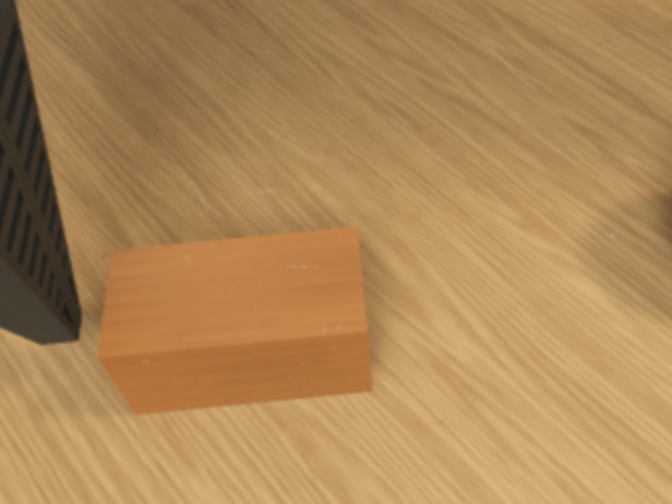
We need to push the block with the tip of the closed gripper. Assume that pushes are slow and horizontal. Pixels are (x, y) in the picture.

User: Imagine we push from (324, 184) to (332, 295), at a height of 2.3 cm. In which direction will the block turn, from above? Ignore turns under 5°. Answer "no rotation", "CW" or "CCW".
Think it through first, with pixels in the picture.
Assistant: In the picture, it goes mostly down.
The center of mass is at (244, 322). Projected to the push's height, it's at (242, 314).
The push's line passes right of the center of mass.
Pushing down, right of the center of mass, turns it clockwise.
Answer: CW
